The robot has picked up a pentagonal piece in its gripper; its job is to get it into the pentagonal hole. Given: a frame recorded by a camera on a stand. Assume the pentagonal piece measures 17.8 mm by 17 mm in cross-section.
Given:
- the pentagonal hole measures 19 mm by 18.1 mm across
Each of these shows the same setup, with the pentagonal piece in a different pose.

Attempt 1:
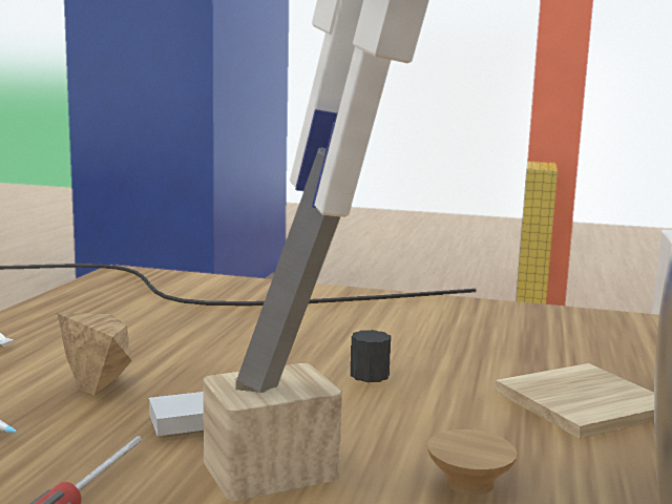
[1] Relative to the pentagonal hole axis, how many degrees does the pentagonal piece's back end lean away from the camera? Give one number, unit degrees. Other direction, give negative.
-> -7
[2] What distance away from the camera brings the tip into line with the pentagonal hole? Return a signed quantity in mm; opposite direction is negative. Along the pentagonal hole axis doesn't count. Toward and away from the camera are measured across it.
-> 5.3

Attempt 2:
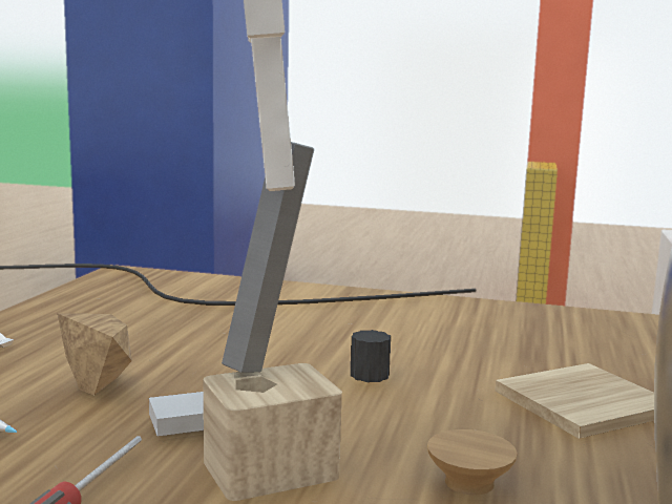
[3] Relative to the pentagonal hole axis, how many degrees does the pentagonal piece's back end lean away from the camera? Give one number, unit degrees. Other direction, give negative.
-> 5
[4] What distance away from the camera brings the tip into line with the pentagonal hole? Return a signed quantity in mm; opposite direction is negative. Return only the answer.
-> -15.0

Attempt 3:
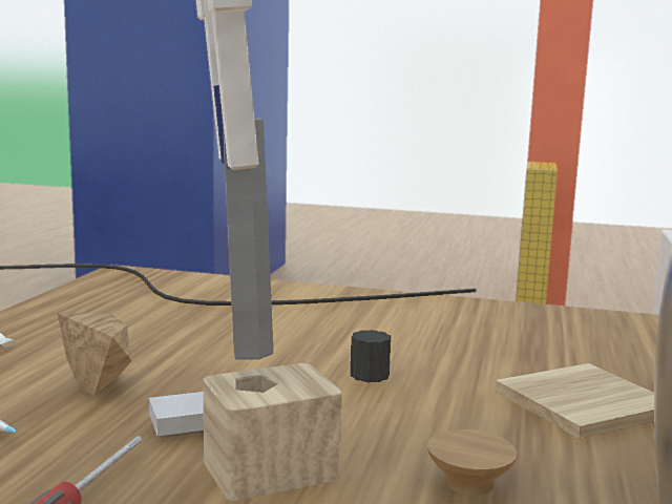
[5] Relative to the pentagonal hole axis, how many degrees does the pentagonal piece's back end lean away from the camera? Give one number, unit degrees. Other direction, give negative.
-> 7
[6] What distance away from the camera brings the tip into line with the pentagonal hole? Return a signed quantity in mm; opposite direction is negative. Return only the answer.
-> -7.5

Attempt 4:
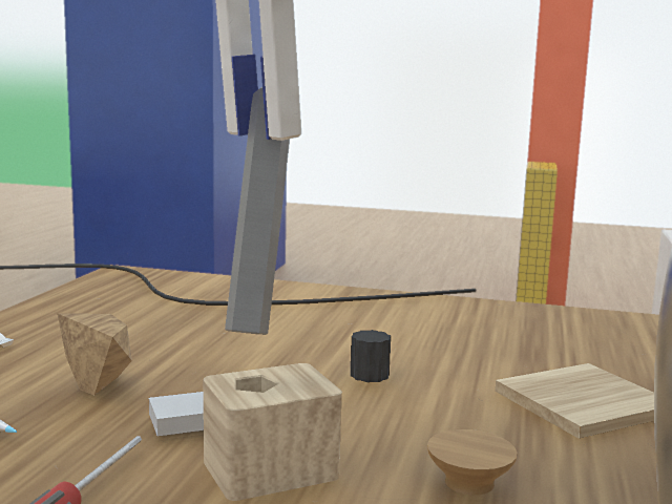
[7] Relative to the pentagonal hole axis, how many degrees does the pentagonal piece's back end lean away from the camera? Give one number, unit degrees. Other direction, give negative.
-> 18
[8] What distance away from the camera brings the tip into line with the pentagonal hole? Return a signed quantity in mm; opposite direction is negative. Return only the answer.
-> 6.9

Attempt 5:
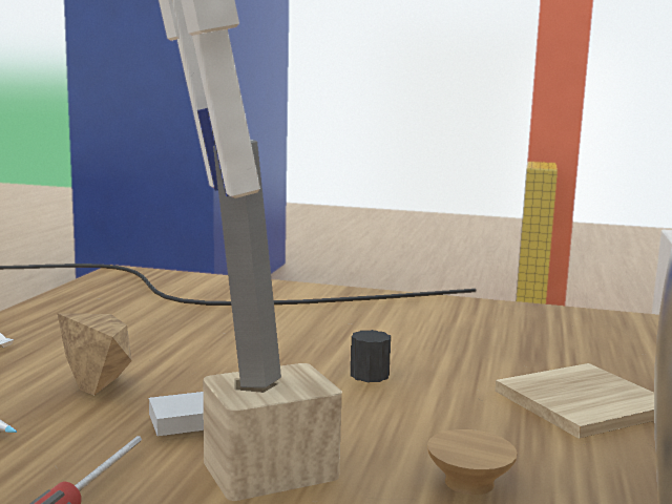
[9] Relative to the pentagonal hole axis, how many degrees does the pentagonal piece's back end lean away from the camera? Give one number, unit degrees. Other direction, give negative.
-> -1
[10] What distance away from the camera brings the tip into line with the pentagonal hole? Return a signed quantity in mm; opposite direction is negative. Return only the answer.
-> 1.2

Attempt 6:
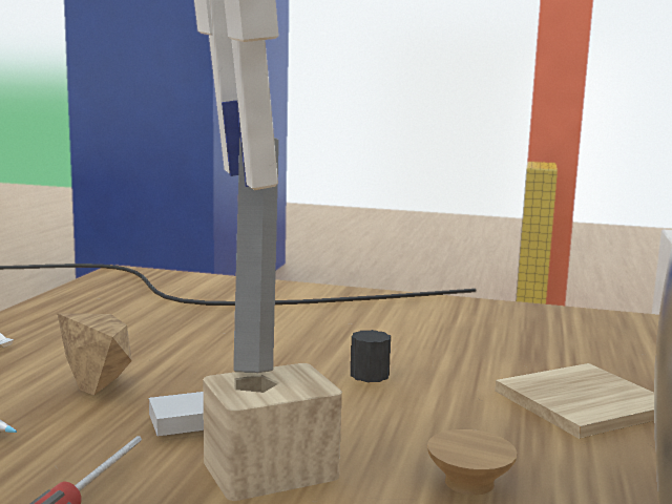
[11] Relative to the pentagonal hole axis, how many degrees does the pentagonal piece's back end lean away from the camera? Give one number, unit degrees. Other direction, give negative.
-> 15
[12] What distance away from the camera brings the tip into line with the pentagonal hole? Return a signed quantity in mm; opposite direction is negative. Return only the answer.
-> -4.6

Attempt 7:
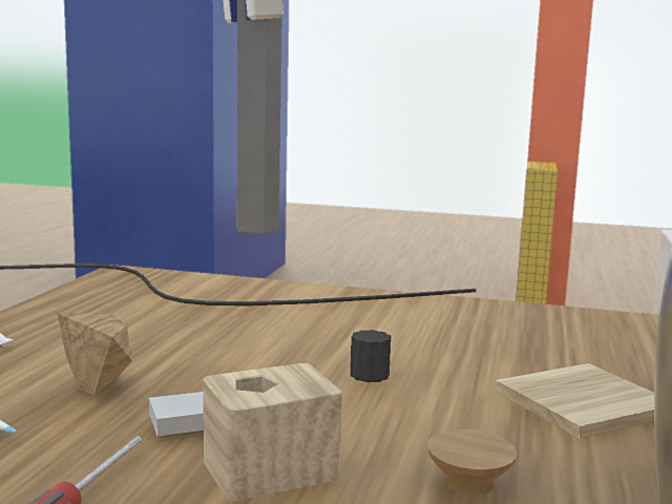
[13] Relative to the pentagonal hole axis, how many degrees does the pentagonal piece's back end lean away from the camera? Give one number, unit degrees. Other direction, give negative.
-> 0
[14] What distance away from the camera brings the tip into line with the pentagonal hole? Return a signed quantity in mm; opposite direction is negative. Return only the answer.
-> 0.0
